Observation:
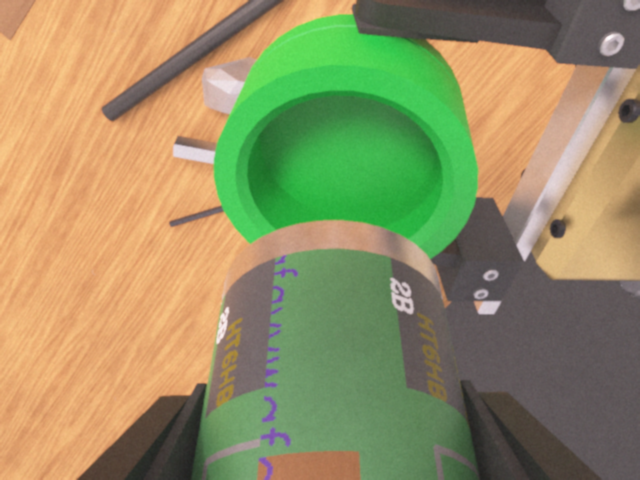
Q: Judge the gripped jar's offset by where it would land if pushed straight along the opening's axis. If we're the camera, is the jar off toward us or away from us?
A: away from us
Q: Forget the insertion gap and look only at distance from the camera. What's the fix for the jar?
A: Move it toward the camera.
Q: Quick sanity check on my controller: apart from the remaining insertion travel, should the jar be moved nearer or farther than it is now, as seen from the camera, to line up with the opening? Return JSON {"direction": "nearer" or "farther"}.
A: {"direction": "nearer"}
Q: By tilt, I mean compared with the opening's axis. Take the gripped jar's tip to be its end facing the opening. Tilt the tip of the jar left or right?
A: Right
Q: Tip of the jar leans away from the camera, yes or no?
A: No
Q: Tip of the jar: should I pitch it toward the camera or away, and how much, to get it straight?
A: Away, 3°
